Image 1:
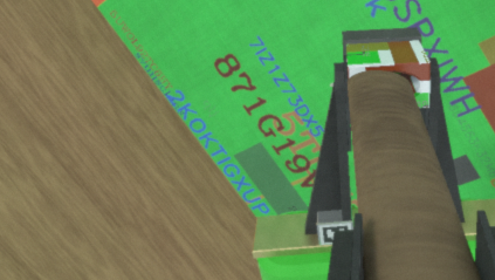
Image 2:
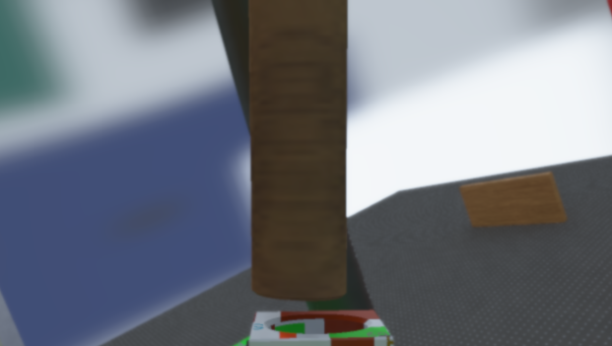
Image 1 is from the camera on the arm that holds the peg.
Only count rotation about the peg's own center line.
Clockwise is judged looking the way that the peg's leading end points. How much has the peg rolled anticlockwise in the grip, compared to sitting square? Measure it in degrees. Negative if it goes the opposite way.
-10
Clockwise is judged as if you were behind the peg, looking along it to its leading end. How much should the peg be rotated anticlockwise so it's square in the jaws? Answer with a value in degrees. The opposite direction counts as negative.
+10
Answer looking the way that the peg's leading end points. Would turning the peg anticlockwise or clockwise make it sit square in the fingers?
Anticlockwise
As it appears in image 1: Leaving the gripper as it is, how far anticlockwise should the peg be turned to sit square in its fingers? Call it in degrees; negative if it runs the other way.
+10
